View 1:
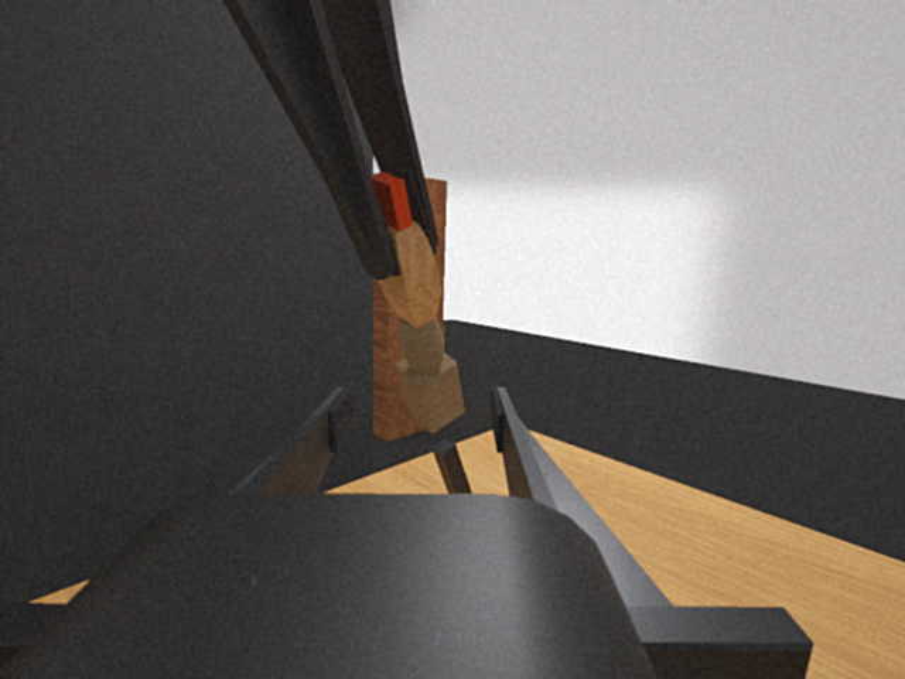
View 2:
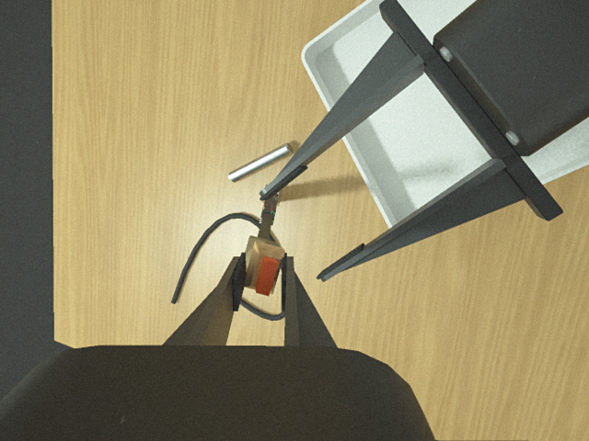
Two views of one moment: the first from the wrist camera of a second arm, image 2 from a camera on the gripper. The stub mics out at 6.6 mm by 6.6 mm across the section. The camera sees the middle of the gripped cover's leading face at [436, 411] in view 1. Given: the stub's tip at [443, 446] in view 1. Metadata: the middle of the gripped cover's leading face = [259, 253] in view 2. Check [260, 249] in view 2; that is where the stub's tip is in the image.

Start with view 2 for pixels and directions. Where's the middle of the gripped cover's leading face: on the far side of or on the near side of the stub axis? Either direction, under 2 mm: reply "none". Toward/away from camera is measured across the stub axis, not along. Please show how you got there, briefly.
View 2: leading end at [259, 253], stub at [260, 249]
View 1: leading end at [436, 411], stub at [443, 446]
Let g be the gap along the axis, d the offset away from view 2's camera, and s the offset to the right in view 2
s ≈ 0.1 mm
In view 2 it looks 1.8 mm out along the axis: 0.33 g + 0.94 d = 1.8
In view 1 it looks 11.7 mm out along the axis: 0.81 g + 0.52 d - 0.26 s = 11.7
Solving: g = 17.1 mm, d = -4.1 mm
Answer: Near side
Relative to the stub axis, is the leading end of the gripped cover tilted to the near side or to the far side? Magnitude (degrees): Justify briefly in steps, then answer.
If it were straight, the gripped cover would be seen about 20° from end-on
It's seen about 5° from end-on
Its rear end leans 20 - 5 = 15° to the near side, so its leading end points to the far side
Answer: Far side, 15 degrees
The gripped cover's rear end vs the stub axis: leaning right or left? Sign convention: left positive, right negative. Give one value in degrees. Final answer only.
-3
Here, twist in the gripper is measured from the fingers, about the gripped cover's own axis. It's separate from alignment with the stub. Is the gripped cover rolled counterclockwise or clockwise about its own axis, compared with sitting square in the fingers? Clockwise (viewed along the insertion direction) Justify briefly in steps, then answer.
Across its leading end, its midline runs from [245, 249] to [274, 256]
Square in the fingers, that would run from [244, 253] to [274, 252]
So it's rolled about 16° clockwise
Answer: Clockwise
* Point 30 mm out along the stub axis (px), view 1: [419, 377]
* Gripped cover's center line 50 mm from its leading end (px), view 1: [410, 289]
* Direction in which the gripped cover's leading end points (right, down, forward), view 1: [0.13, 0.78, 0.62]
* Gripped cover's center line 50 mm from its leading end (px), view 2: [263, 265]
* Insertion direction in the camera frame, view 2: [0.00, -0.25, 0.97]
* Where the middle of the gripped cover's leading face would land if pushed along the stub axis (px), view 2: [262, 242]
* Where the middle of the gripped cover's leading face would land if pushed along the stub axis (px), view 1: [450, 450]
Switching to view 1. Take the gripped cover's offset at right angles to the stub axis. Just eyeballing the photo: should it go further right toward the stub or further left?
It should go further left.
